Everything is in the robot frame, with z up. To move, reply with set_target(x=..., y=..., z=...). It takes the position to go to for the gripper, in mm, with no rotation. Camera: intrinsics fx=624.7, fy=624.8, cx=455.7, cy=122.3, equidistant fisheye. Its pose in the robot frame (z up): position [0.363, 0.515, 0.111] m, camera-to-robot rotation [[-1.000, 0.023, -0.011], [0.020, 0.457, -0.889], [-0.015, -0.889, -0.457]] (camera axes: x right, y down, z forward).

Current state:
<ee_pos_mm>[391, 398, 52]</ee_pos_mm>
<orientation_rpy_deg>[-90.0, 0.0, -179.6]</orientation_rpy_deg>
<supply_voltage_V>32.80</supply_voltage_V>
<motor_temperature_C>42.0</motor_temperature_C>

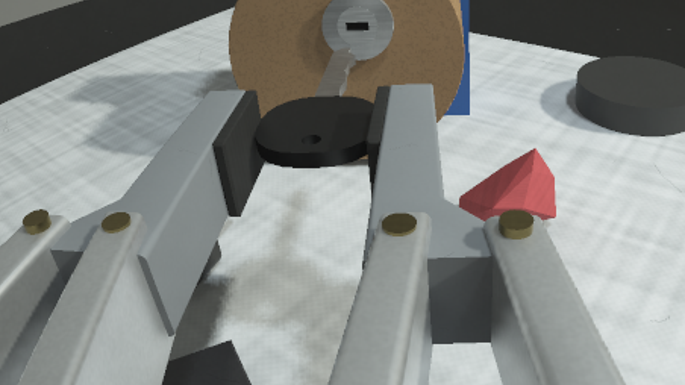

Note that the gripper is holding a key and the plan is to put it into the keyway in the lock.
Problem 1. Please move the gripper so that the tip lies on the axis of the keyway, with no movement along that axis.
set_target(x=391, y=398, z=52)
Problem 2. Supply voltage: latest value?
32.80 V
